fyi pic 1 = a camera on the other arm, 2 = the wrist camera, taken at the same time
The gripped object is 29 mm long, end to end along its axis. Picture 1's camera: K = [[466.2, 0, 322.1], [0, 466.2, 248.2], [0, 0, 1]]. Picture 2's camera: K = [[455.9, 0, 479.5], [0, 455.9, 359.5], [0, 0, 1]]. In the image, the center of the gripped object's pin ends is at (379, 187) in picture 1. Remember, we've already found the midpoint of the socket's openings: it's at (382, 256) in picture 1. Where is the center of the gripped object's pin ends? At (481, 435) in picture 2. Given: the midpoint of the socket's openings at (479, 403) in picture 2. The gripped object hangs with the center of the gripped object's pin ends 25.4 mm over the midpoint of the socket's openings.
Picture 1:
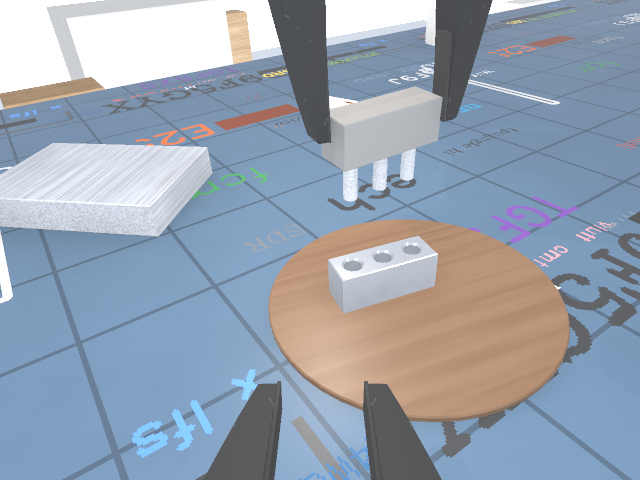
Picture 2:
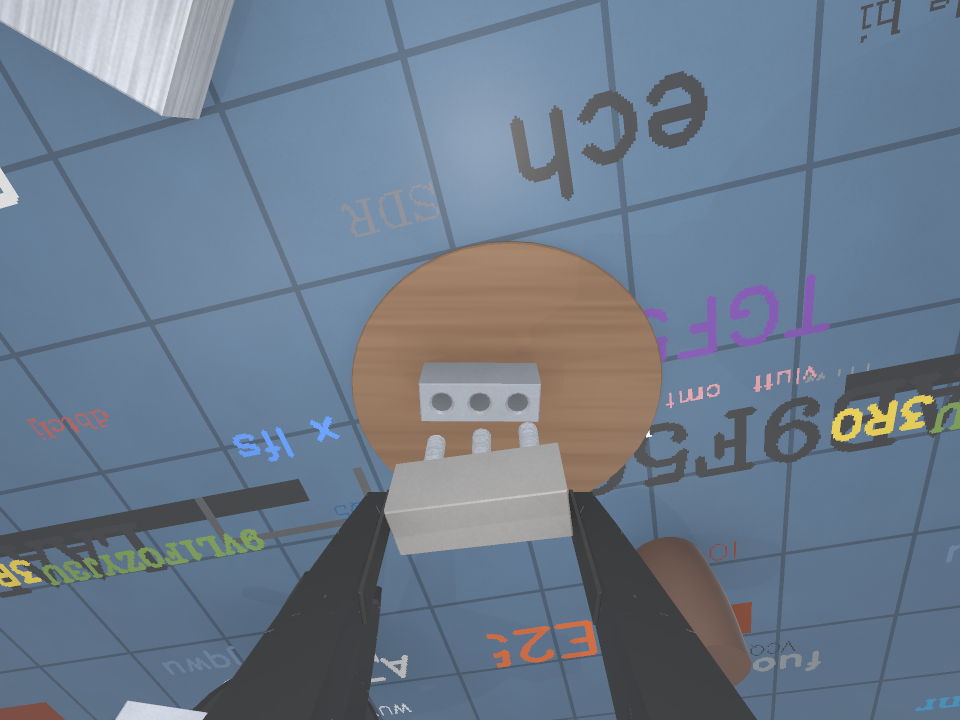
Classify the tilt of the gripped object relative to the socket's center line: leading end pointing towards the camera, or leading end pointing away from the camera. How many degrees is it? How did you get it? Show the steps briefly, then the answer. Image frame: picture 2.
If it were straight, the gripped object would be seen about 35° from end-on
It's seen about 38° from end-on
Its tail end leans 38 - 35 = 3° away from the camera, so its leading end points towards the camera
So: Towards, 3°

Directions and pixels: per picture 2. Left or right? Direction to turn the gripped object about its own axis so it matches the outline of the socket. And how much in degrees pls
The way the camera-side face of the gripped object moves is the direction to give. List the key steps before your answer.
Across its leading end, its midline runs from (428, 443) to (536, 428)
Matched to the socket, that would run from (427, 435) to (536, 436)
So it's rolled about 11° left
So: Right, 11°

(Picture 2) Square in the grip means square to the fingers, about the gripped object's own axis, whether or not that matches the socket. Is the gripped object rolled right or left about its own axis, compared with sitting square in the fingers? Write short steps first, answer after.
Across its leading end, its midline runs from (428, 443) to (536, 428)
Square in the fingers, that would run from (427, 435) to (536, 436)
So it's rolled about 11° left
So: Left

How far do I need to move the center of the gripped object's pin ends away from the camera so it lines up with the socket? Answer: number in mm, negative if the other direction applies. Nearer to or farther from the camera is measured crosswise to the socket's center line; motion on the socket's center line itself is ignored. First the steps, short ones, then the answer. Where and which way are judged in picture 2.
Picture 2: leading end at (481, 435), socket at (479, 403)
Picture 1: leading end at (379, 187), socket at (382, 256)
Let g be the gap along the axis, d the offset away from picture 2's camera, and s the offset to the right in picture 2
s ≈ 0.7 mm
In picture 2 it looks 8.3 mm out along the axis: 0.51 g + 0.86 d = 8.3
In picture 1 it looks 23.7 mm out along the axis: 0.81 g - 0.52 d + 0.27 s = 23.7
Solving: g = 25.5 mm, d = -5.5 mm
So: 5.5

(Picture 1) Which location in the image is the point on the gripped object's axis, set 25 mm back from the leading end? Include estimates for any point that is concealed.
(382, 117)

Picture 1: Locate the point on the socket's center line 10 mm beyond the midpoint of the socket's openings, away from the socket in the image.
(383, 233)

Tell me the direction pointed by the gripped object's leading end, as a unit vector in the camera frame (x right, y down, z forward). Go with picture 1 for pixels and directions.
[0.04, 0.79, 0.61]

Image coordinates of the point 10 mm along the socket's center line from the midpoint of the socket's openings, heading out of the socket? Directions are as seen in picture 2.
(479, 421)

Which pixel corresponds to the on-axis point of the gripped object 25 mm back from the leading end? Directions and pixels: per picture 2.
(479, 509)

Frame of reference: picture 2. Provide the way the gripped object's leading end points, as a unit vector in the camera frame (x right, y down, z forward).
[0.02, -0.48, 0.88]

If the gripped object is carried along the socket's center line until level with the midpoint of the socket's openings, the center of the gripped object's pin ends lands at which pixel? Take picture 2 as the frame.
(482, 388)

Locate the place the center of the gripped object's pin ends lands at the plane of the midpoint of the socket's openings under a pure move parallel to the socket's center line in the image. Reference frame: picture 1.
(377, 247)
